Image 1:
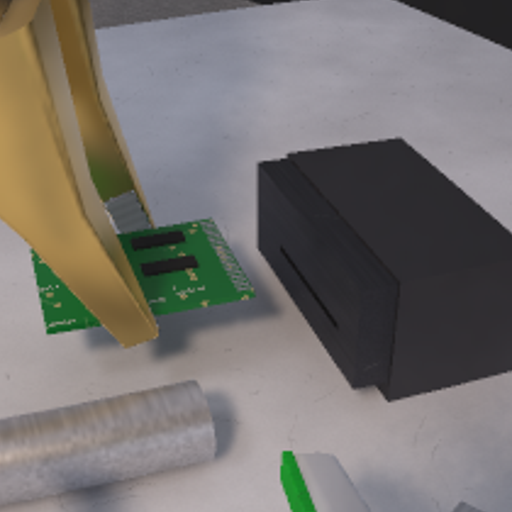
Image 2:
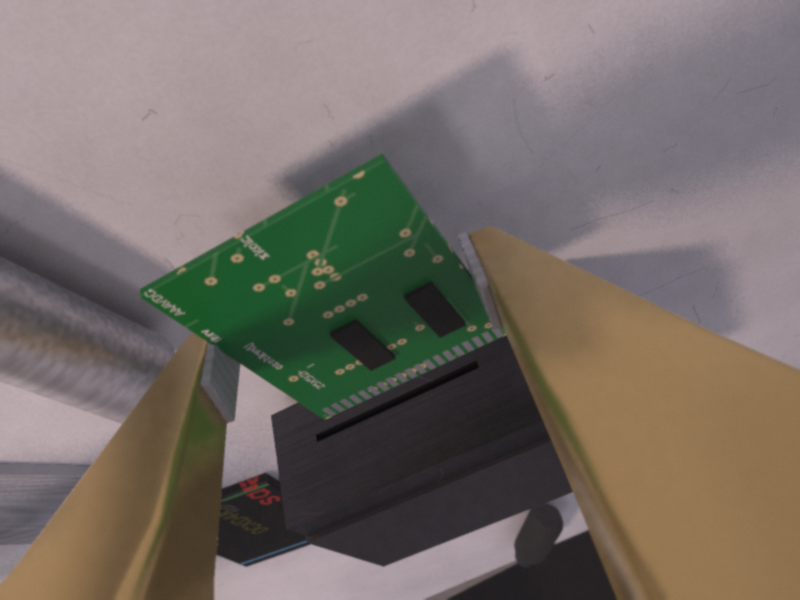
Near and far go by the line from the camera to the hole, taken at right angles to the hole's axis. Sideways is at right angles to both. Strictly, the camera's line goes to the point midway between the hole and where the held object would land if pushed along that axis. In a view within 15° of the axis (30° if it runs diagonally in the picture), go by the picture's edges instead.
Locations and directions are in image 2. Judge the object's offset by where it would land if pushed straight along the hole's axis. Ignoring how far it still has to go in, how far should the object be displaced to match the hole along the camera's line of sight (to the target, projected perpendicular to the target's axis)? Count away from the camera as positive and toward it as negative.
+10.9 mm

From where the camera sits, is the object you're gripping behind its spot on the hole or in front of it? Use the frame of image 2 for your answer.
In front

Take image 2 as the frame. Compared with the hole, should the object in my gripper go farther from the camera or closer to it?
It should go farther from the camera.

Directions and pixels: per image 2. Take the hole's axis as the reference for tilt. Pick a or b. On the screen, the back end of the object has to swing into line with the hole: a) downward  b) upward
a
